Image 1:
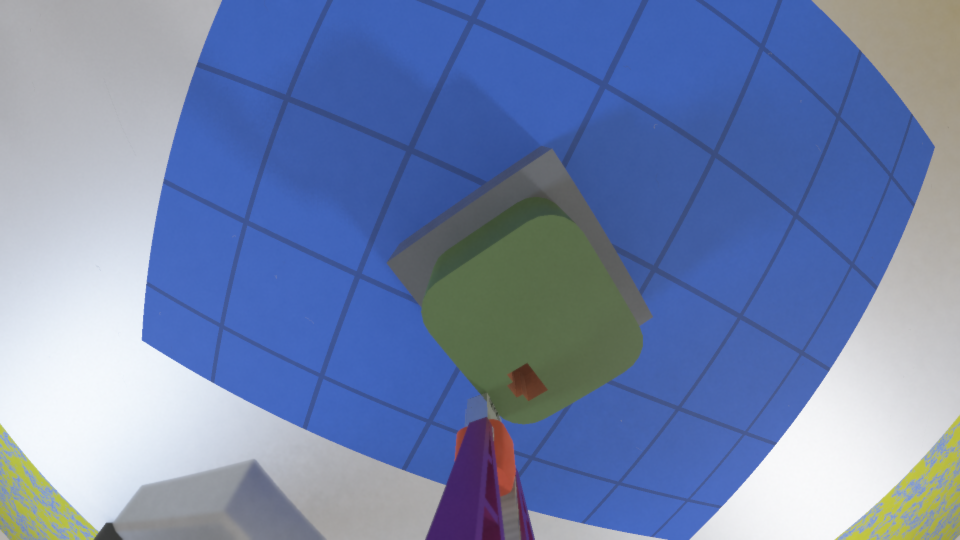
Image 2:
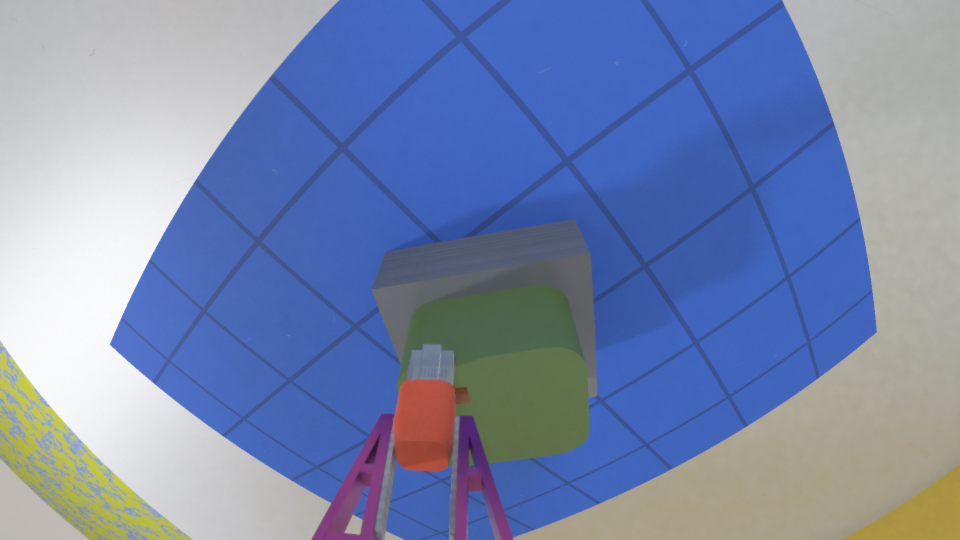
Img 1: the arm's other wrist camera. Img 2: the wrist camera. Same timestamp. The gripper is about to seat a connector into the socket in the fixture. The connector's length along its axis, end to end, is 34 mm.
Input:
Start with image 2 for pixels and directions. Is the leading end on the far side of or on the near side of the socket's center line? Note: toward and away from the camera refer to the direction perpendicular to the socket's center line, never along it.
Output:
Near side

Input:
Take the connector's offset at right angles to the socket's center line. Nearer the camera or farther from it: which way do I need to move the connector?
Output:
Farther from it.

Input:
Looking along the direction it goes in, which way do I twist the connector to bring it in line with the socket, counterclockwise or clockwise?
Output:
Twist it 11° counterclockwise.
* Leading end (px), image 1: [484, 409]
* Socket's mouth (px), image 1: [527, 382]
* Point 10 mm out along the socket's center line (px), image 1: [531, 401]
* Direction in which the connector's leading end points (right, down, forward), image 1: [0.00, -0.31, 0.95]
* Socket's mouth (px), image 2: [449, 397]
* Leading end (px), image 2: [433, 358]
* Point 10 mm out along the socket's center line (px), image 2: [447, 422]
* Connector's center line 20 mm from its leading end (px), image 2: [426, 412]
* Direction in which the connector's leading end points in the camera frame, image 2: [0.00, -0.51, 0.86]
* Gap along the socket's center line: 0.2 mm
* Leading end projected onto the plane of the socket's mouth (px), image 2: [433, 358]
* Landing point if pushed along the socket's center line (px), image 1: [484, 408]

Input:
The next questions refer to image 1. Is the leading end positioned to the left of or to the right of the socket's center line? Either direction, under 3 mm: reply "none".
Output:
Left

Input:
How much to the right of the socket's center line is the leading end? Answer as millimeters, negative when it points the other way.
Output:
-14.1
